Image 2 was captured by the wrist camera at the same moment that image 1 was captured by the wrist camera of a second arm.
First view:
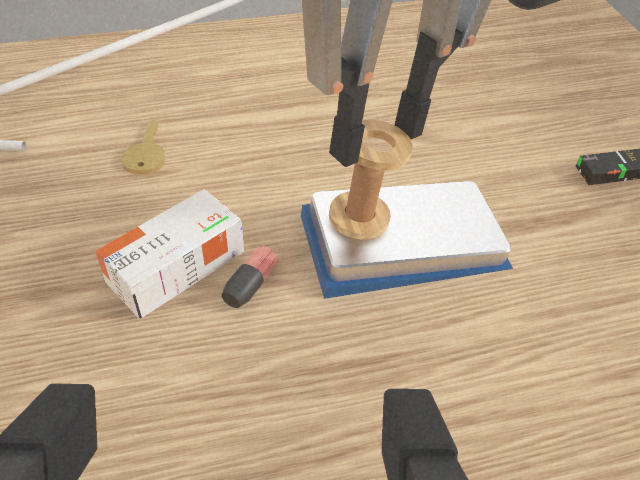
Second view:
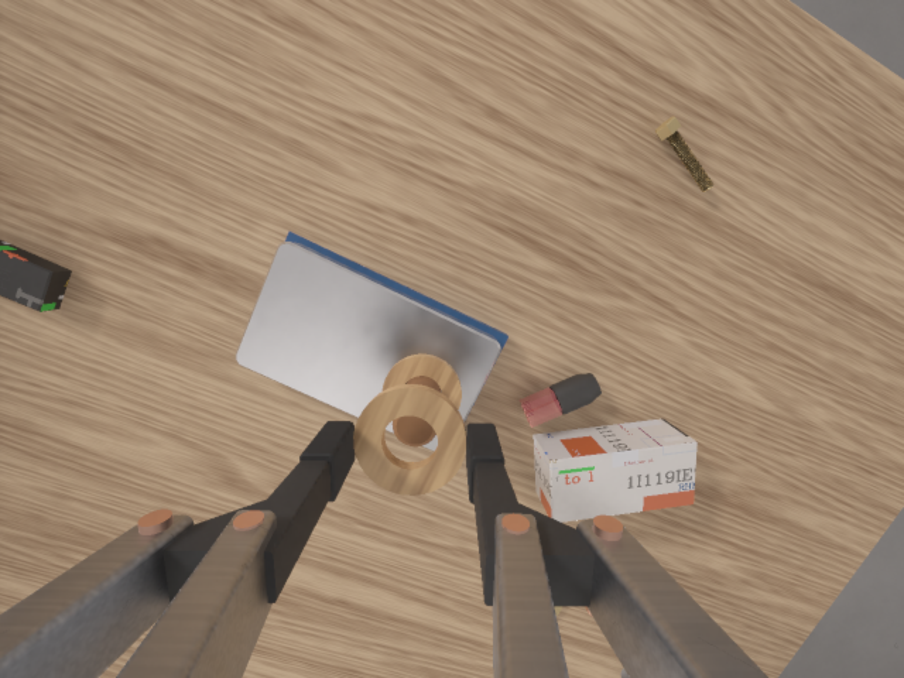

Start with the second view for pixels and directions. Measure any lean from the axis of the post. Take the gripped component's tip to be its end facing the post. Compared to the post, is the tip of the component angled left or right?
Right.
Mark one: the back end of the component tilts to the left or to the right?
left
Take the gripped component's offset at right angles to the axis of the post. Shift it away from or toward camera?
Away
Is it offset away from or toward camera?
Toward
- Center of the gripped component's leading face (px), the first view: [376, 148]
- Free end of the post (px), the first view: [370, 164]
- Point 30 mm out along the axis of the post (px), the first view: [381, 111]
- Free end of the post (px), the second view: [414, 427]
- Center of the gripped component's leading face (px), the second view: [411, 436]
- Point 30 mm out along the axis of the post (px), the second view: [403, 478]
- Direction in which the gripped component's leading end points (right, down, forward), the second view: [0.03, -0.15, 0.99]
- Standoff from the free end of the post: 10.7 mm
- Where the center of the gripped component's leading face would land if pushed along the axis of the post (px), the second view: [415, 421]
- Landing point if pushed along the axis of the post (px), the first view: [372, 166]
